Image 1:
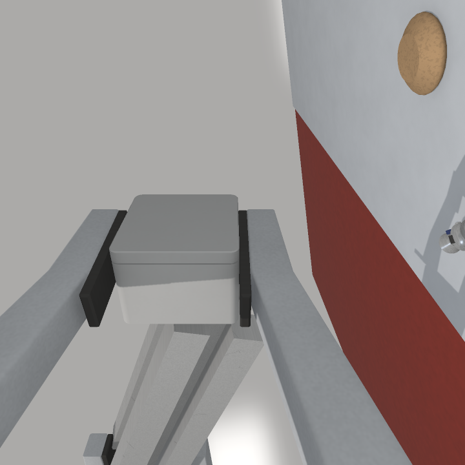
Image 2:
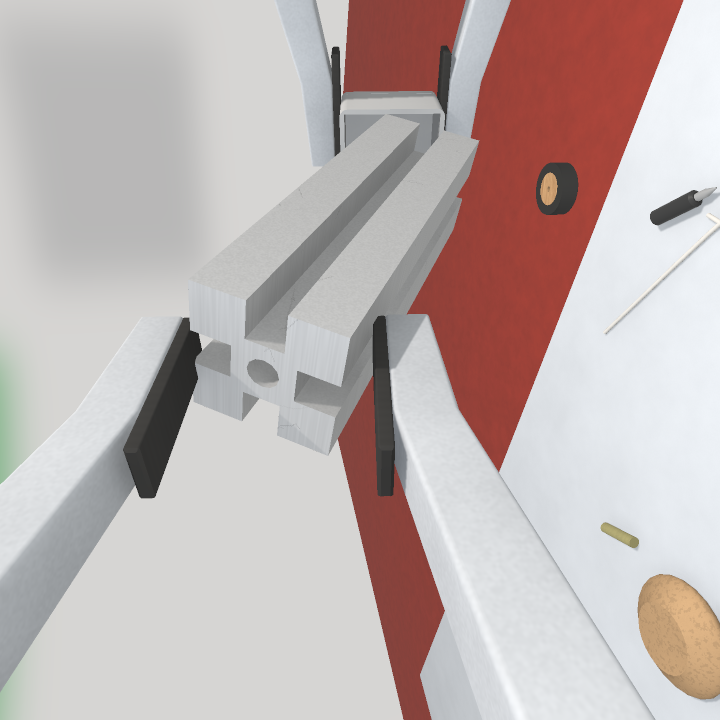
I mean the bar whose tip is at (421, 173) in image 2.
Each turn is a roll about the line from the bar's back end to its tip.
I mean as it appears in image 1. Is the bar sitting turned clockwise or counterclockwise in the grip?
Counterclockwise
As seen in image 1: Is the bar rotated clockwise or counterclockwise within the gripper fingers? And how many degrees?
Counterclockwise, 10°
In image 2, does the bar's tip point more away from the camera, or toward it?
Away
